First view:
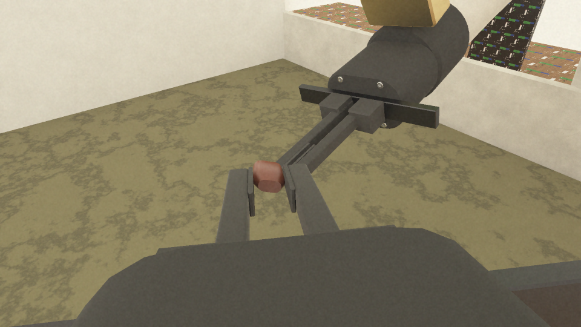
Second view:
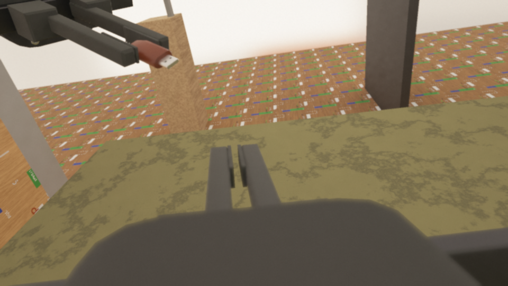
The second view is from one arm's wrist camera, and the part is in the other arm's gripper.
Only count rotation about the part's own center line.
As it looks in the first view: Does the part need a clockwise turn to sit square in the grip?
No

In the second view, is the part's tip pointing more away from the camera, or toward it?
Toward

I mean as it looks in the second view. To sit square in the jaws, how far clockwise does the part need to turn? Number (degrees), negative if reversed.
14

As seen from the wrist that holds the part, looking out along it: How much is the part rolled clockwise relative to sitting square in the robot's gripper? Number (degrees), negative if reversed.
14
